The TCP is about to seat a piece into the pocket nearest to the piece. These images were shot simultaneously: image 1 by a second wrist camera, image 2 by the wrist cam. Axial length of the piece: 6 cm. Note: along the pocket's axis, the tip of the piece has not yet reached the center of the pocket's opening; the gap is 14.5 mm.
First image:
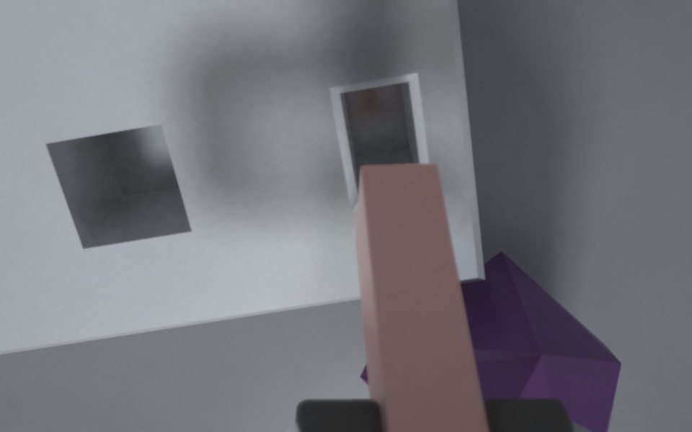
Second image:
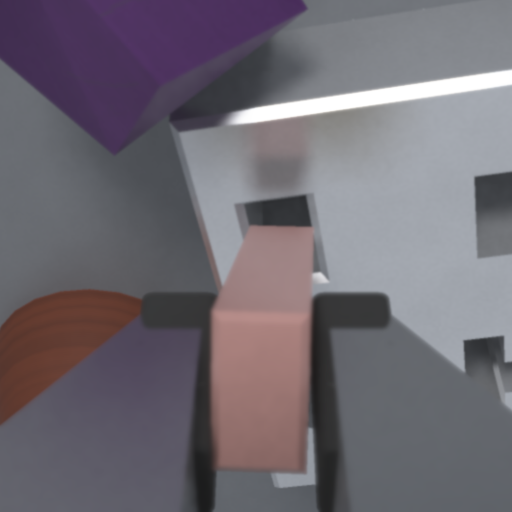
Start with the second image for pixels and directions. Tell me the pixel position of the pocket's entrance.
(283, 244)
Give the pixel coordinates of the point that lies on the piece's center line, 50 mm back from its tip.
(264, 368)
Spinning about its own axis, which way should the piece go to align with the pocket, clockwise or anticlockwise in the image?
It should go anticlockwise.
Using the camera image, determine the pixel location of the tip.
(281, 278)
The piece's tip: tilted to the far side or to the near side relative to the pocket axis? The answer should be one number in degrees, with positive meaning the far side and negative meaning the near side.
30
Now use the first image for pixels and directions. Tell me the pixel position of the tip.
(392, 200)
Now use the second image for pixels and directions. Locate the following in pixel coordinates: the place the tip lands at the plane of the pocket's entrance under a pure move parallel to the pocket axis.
(280, 226)
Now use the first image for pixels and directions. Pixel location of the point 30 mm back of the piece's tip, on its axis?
(417, 379)
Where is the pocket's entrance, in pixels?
(383, 145)
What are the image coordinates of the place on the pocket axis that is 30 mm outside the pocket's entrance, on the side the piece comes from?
(397, 212)
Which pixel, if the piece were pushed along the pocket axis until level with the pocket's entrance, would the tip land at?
(386, 169)
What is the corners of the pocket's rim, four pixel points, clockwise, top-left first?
(339, 95), (409, 83), (424, 192), (358, 203)
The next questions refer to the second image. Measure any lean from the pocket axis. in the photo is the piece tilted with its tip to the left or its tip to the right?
right
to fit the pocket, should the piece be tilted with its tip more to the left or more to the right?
left
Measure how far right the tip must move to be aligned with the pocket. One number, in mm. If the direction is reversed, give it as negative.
0.6
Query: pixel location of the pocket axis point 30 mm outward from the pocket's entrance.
(286, 361)
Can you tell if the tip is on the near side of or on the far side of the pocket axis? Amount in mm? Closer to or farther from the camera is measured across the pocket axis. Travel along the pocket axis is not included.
Near side, 4.5 mm
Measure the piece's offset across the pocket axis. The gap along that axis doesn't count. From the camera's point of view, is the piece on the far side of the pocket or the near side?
The near side
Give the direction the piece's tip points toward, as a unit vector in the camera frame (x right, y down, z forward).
[0.06, -0.16, 0.99]
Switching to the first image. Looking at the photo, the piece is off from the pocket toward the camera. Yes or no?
No
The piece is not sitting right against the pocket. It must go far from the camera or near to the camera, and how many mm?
Near to the camera, by 4.5 mm.
